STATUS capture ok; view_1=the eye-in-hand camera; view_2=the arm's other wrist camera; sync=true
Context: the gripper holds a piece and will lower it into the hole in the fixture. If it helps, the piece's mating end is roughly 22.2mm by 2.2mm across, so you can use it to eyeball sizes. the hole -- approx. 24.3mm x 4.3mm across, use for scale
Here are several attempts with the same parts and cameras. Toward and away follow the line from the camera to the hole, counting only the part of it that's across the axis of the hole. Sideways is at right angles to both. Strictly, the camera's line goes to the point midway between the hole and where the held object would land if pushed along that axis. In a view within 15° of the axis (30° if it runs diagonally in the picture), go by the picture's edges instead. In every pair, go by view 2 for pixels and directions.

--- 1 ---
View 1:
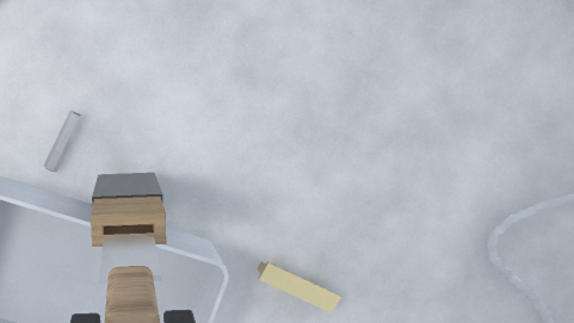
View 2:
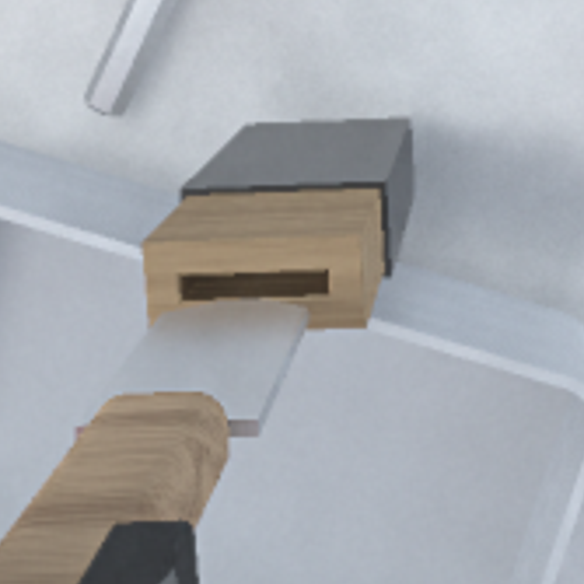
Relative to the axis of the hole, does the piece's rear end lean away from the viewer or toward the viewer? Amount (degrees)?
0 degrees

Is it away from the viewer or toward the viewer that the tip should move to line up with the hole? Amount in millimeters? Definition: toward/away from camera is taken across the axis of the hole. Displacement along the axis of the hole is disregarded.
0.0 mm

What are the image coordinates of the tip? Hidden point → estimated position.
(244, 303)

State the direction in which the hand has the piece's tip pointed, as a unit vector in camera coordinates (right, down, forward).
[0.00, -0.19, 0.98]

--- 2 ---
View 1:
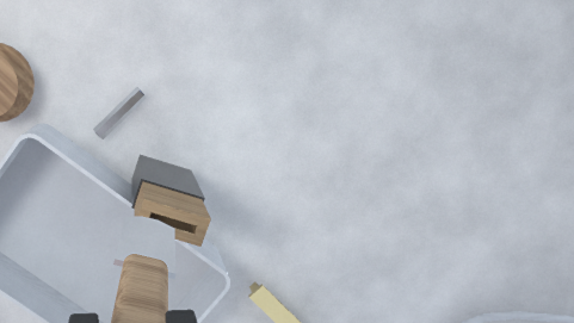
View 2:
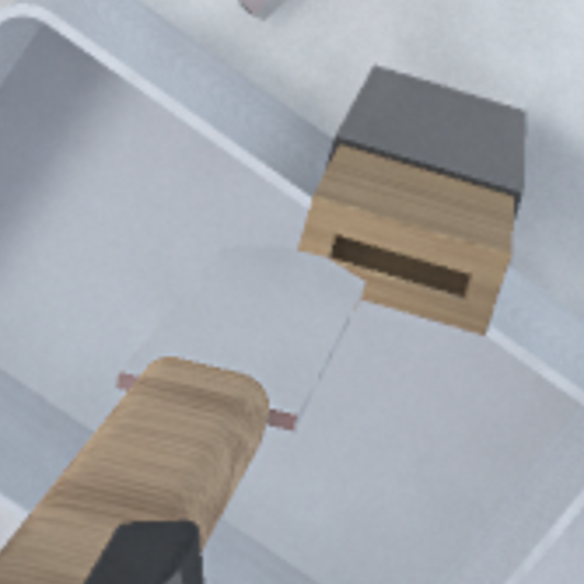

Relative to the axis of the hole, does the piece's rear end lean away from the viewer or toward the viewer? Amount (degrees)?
2 degrees away

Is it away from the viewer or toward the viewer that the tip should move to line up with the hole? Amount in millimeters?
5.3 mm away

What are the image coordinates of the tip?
(303, 255)

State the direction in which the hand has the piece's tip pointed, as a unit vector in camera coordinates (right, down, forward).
[0.08, -0.26, 0.96]

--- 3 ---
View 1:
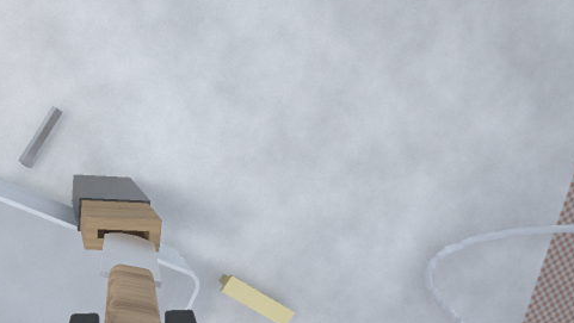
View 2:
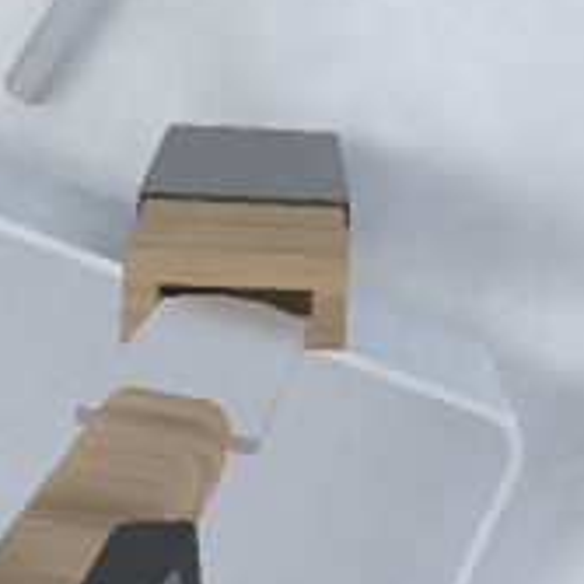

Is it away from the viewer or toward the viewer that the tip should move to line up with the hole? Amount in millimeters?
1.6 mm away

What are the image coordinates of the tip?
(244, 303)

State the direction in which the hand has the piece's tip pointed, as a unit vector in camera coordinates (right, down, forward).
[0.00, -0.19, 0.98]

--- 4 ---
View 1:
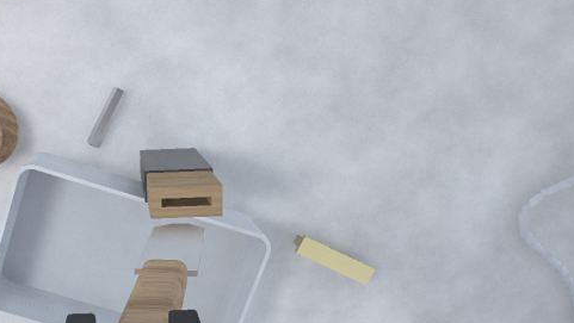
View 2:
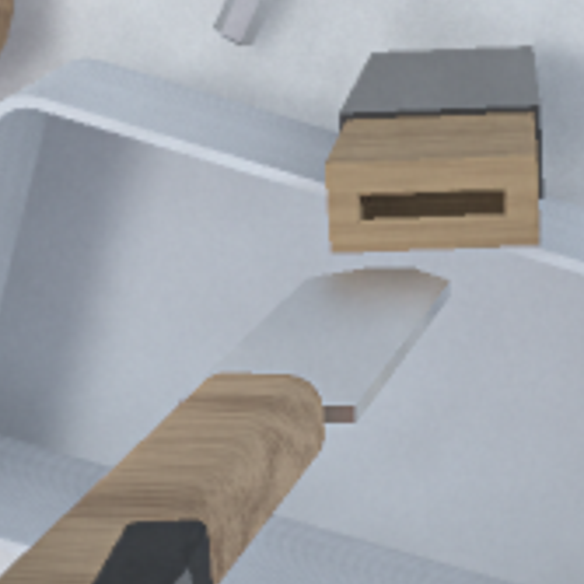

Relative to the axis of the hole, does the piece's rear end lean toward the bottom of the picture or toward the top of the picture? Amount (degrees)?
1 degree down

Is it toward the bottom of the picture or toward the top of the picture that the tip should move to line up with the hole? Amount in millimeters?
4.4 mm up

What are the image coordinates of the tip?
(392, 270)

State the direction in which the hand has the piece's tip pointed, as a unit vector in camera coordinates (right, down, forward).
[0.20, -0.24, 0.95]
